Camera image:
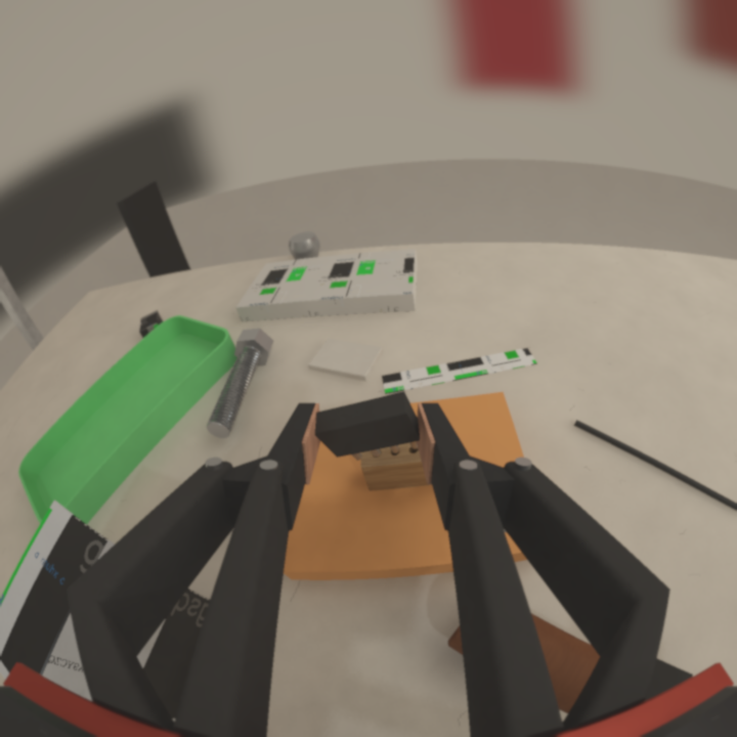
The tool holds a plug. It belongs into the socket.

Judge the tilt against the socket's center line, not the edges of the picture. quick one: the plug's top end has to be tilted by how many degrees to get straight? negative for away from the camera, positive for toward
-7°

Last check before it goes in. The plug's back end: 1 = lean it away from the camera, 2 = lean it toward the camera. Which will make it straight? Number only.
1

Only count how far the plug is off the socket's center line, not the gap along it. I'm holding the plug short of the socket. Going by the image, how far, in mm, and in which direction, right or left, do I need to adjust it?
7.2 mm, right

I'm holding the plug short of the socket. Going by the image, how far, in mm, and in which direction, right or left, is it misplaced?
7.2 mm, left

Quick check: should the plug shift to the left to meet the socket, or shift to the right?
It should shift to the right.

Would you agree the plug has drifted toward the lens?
Yes

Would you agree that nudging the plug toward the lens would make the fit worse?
Yes

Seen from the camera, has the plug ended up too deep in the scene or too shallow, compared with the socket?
Too shallow

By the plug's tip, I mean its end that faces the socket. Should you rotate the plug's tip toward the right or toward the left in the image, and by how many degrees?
Toward the left, 12°
